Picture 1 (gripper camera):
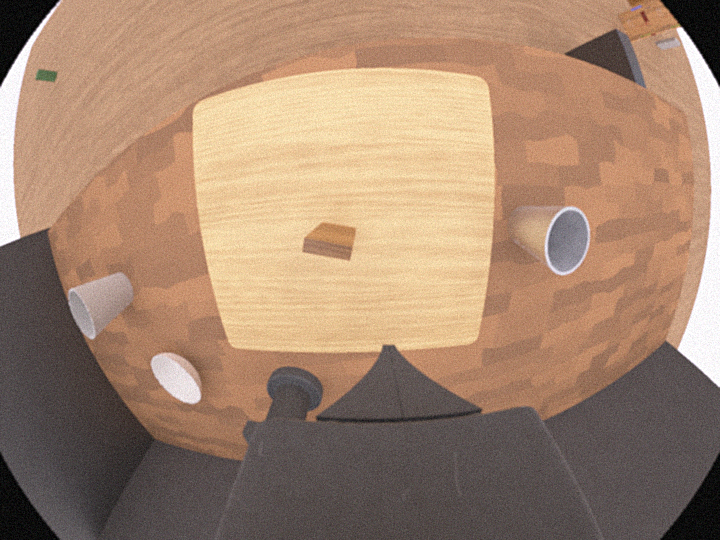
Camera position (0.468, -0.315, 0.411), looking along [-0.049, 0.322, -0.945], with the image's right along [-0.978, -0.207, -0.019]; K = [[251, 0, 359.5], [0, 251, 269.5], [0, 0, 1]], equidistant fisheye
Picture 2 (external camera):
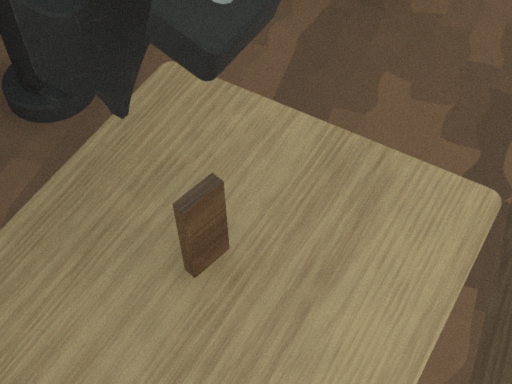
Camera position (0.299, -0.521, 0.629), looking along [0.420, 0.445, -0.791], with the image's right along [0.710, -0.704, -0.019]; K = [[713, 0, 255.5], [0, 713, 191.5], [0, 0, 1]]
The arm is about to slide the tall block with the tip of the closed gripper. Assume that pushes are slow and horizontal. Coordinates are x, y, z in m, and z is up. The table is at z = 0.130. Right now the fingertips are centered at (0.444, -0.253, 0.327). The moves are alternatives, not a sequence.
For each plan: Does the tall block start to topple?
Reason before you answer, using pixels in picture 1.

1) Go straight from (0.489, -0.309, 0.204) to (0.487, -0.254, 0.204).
Center of mass: (333, 237)
Path: (337, 188) to (327, 252)
The push is 0.074 m up, and the edge of the base is 0.006 m past the center of mass.
Tipping takes table friction over about 0.1, and most tables have more.
Answer: Yes.

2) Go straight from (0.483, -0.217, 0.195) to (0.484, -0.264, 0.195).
Center of mass: (333, 237)
Path: (327, 287) to (334, 239)
The push is 0.065 m up, and the edge of the base is 0.006 m past the center of mass.
Tipping takes table friction over about 0.1, and most tables have more.
Answer: Yes.
